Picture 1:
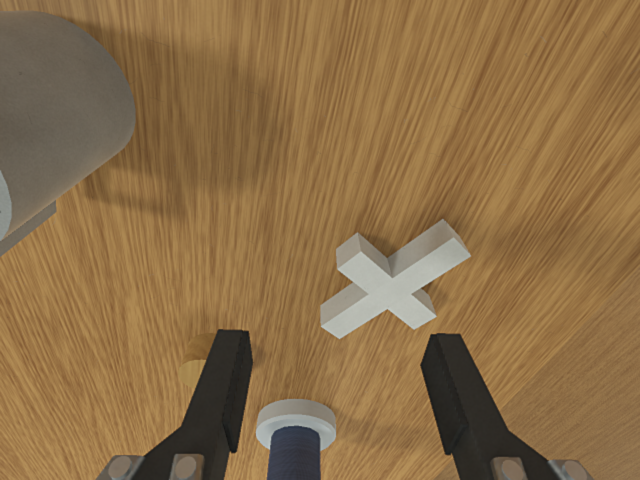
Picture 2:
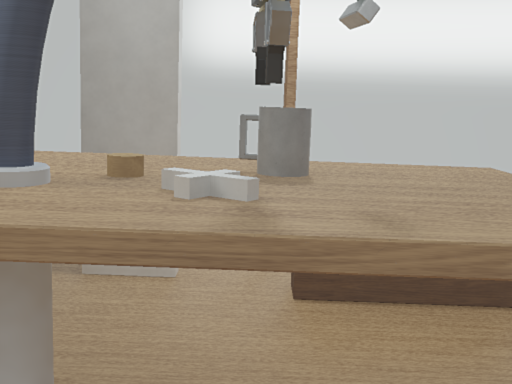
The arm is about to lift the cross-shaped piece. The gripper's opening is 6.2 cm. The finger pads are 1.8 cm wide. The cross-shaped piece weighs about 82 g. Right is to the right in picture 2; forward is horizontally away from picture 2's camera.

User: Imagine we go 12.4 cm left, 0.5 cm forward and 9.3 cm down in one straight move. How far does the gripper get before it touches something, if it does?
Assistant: All the way
